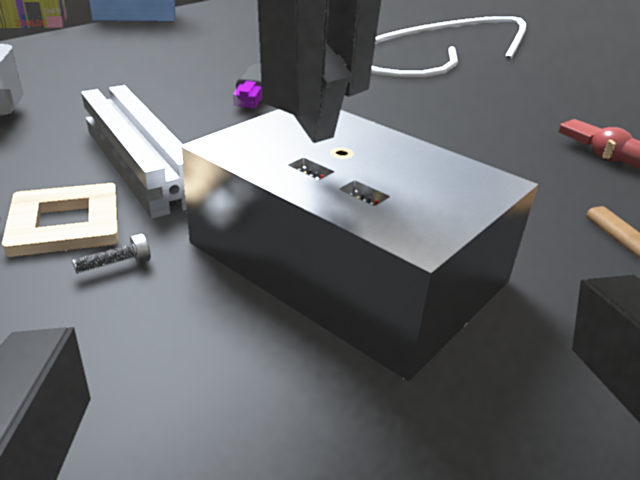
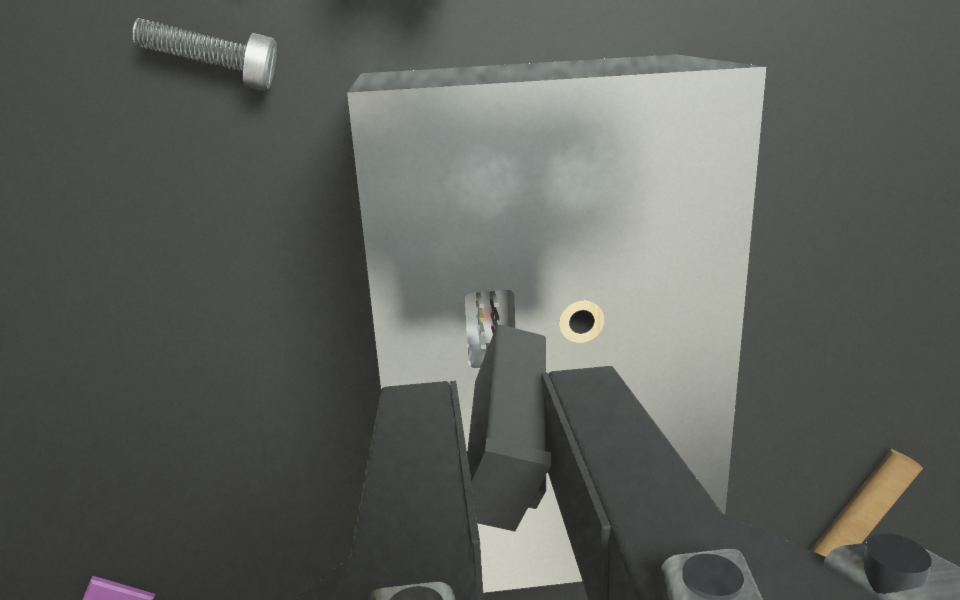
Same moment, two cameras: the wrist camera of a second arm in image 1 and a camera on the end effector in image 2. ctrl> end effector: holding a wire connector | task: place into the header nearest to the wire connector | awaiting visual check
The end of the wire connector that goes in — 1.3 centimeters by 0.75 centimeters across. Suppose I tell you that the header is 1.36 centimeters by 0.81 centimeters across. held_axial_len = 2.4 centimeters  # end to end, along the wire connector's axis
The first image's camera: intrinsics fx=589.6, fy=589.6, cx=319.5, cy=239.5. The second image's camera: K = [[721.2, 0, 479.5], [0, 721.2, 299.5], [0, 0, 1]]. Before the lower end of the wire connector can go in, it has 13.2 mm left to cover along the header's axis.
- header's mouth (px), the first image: (310,168)
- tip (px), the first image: (313,126)
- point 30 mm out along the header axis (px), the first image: (315,72)
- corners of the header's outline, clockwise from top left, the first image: (285,165), (303,156), (336,171), (318,180)
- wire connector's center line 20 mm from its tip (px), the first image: (324,72)
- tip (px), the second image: (509,359)
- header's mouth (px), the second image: (491,329)
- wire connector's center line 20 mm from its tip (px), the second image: (502,469)
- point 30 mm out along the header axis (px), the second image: (518,424)
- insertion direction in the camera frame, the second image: [-0.10, -0.36, 0.93]
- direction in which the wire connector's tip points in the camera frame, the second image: [0.08, -0.63, 0.77]
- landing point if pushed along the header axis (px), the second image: (498,324)
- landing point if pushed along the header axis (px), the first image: (311,166)

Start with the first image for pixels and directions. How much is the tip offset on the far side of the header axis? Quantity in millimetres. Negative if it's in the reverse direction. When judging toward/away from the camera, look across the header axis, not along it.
+1

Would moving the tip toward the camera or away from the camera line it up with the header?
toward

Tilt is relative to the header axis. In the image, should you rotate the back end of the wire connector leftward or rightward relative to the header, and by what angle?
Leftward, 6°

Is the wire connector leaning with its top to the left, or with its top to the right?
Top to the right

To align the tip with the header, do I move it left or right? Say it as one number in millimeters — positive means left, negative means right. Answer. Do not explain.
0

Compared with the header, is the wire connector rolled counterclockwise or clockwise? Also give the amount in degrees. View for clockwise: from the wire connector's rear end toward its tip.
clockwise, 18 deg

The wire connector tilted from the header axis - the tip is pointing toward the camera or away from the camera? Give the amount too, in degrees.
away, 20 deg

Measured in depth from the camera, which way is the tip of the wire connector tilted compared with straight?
Away from the camera

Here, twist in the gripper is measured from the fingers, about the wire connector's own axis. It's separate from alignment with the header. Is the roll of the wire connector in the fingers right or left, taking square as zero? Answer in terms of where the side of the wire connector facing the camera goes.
left

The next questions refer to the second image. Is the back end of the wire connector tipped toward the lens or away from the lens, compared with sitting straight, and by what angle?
Away from the lens, 15°

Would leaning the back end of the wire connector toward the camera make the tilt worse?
No
